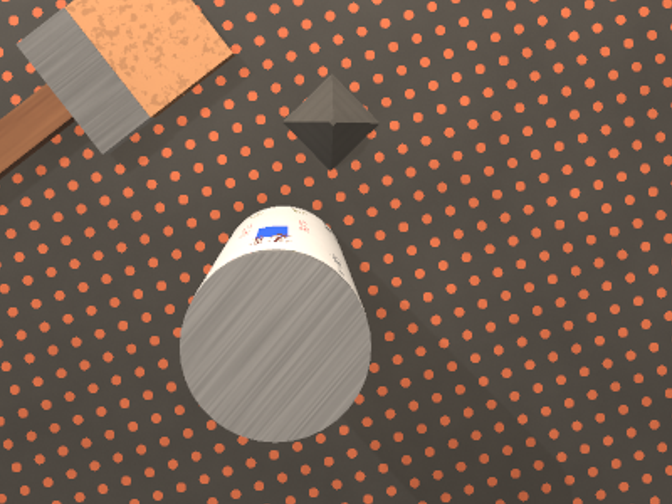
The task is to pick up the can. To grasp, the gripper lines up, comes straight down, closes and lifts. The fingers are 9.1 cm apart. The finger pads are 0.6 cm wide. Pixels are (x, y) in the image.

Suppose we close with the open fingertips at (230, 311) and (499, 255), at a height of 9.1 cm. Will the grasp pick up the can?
No.
